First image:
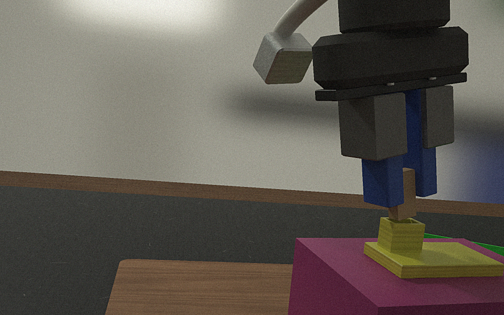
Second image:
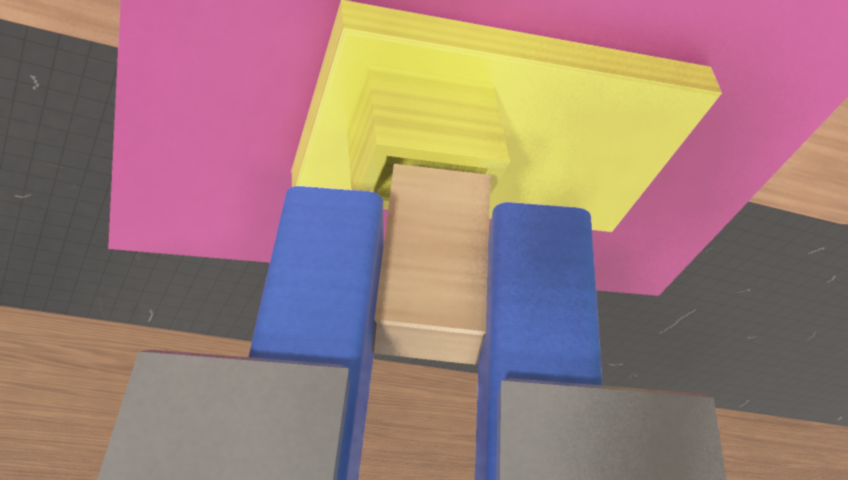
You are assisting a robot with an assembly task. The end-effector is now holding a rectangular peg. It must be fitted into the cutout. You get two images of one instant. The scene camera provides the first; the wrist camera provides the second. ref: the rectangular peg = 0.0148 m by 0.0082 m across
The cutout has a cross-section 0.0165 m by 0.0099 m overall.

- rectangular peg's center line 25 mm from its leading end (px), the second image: (429, 318)
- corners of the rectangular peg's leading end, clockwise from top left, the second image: (394, 162), (490, 173), (482, 208), (390, 197)
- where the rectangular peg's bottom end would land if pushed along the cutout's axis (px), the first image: (402, 220)
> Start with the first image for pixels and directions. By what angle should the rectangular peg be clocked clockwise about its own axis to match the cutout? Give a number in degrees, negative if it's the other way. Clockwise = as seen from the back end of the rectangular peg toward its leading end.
12
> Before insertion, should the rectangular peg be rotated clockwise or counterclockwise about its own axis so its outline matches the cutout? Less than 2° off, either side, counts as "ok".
clockwise
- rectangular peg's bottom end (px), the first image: (402, 217)
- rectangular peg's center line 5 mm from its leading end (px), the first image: (402, 209)
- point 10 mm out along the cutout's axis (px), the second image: (437, 234)
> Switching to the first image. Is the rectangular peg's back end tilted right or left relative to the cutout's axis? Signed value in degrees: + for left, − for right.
9
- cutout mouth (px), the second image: (429, 184)
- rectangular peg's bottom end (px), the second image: (439, 185)
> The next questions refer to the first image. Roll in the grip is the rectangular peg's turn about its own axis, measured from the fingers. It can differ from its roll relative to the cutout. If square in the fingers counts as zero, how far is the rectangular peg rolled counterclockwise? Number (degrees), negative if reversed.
-3
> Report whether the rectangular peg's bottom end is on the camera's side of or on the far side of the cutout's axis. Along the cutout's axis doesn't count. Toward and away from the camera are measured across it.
far side
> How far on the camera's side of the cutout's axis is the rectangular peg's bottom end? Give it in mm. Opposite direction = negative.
-2.0
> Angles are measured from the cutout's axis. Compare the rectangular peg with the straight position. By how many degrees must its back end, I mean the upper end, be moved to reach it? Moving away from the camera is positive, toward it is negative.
+6°
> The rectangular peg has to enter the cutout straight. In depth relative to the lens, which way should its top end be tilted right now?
Away from the lens
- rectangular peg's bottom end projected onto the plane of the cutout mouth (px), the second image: (438, 177)
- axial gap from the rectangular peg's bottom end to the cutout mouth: 1.8 mm
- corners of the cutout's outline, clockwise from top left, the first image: (386, 218), (409, 218), (419, 223), (395, 222)
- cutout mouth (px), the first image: (402, 220)
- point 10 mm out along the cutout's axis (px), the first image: (404, 204)
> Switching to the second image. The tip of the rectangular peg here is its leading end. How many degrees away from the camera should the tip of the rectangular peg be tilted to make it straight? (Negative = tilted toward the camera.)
-5°
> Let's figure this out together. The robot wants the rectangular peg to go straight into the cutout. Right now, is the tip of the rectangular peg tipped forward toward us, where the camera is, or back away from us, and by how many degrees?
Back away from us, 5 degrees.
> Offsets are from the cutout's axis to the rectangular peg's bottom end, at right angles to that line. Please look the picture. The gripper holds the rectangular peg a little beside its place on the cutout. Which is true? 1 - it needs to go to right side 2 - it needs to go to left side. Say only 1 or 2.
2
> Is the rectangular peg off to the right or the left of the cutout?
It's off to the right.
